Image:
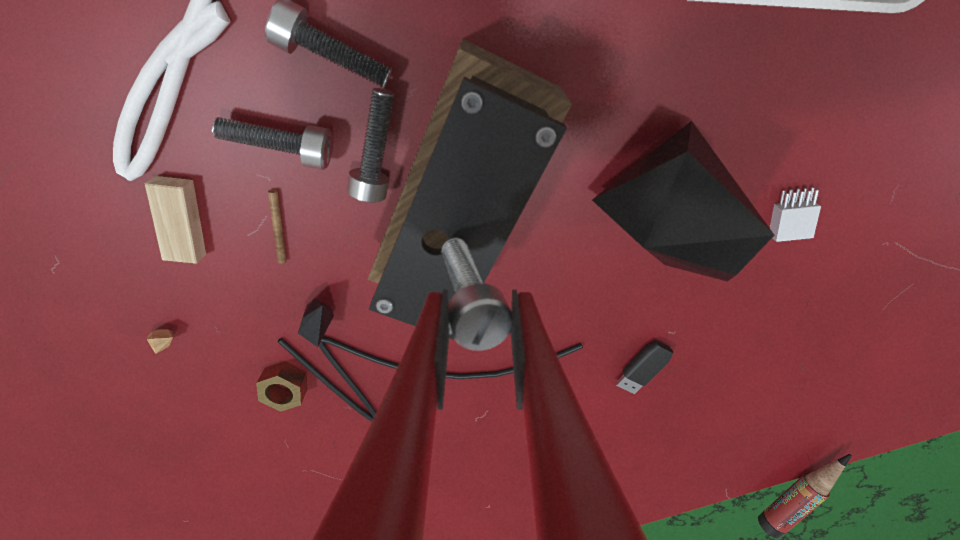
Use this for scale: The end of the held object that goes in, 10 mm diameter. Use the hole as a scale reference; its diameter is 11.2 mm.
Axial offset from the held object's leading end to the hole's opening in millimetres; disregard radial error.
5.0 mm
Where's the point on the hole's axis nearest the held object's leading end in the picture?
(434, 248)
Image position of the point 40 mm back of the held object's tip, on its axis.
(476, 308)
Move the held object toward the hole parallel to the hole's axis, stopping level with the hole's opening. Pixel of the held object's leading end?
(454, 243)
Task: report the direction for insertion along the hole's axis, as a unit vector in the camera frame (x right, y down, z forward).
[0.00, -0.50, 0.86]
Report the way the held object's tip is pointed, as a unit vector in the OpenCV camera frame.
[-0.22, -0.50, 0.84]
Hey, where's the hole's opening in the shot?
(435, 242)
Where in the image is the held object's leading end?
(454, 249)
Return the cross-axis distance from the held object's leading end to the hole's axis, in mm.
7.5 mm
